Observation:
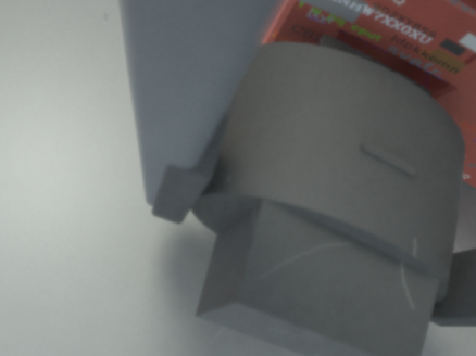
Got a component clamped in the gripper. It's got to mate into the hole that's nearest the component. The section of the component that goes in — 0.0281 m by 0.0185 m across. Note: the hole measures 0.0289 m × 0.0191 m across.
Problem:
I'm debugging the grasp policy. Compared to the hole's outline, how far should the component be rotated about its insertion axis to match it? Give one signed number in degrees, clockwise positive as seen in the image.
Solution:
-4.6°
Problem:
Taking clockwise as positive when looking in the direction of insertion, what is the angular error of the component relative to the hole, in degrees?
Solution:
4.6°
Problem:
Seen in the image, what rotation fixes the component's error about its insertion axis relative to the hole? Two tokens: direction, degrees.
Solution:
anticlockwise 4.6
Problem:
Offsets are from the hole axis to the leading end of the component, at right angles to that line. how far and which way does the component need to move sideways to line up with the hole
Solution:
4.4 mm right
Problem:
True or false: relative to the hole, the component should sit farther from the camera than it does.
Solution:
True
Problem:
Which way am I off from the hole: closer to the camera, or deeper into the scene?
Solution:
Closer to the camera.
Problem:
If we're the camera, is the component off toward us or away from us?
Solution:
toward us
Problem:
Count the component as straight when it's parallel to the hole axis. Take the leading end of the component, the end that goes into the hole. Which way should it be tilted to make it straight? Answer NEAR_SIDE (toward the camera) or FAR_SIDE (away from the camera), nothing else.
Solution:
NEAR_SIDE
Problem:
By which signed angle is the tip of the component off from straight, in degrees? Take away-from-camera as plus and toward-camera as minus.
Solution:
+3.2°
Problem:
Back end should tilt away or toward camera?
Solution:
away
